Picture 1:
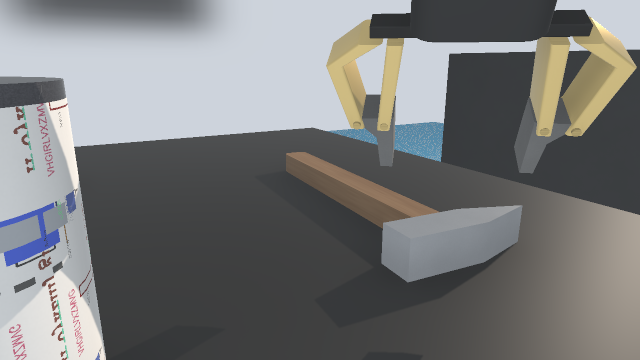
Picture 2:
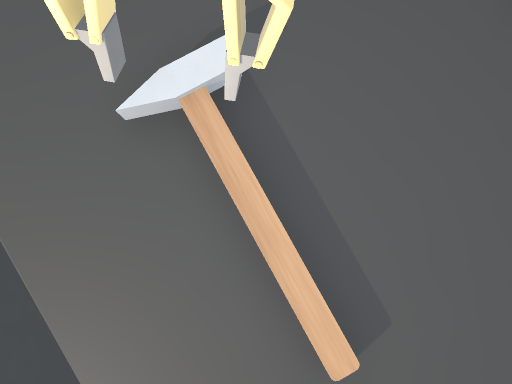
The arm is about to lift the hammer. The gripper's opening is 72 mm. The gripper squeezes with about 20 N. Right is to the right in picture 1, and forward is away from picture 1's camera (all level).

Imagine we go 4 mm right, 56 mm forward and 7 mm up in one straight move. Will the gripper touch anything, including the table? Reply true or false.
false
